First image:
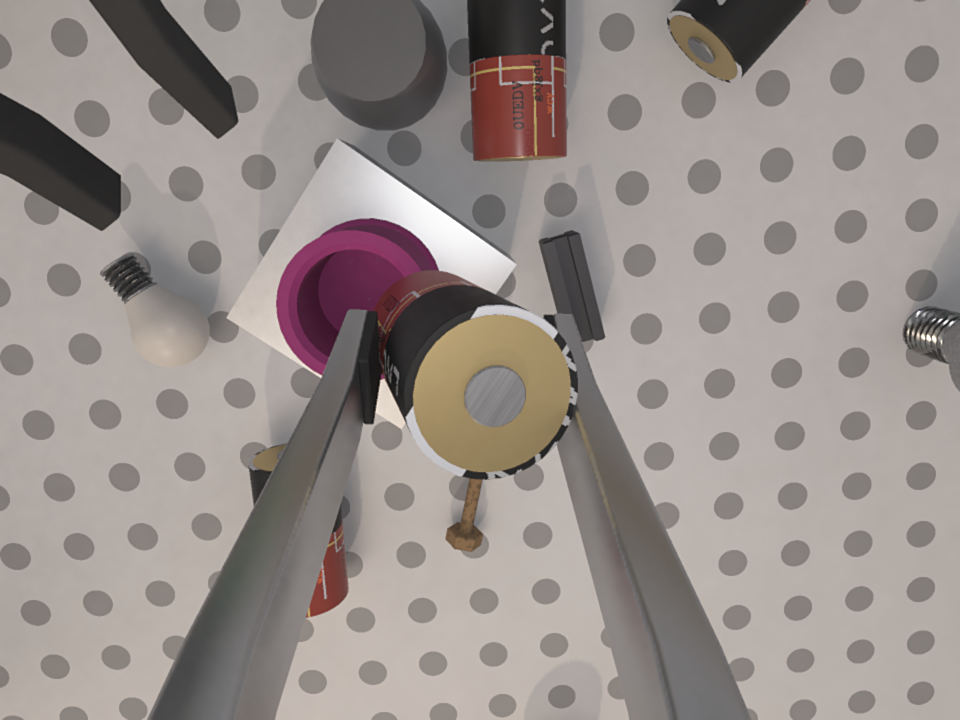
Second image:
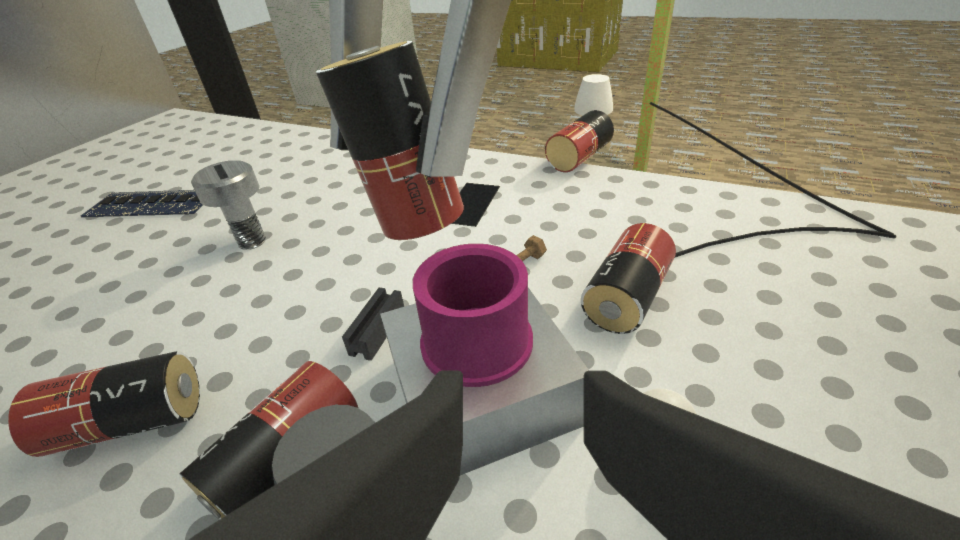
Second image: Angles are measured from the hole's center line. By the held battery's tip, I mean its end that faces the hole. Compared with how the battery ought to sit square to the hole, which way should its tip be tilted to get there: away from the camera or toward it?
Away from the camera

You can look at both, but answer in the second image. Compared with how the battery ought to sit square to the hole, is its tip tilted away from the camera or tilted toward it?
Toward it

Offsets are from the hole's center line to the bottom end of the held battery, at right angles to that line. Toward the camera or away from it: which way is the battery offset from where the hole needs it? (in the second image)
Away

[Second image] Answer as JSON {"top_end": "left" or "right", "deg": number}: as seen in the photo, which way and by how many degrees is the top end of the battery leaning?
{"top_end": "left", "deg": 10}

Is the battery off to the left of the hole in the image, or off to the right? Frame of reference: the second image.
It's off to the left.

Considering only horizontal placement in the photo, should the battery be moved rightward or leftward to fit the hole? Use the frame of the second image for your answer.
It should be moved rightward.
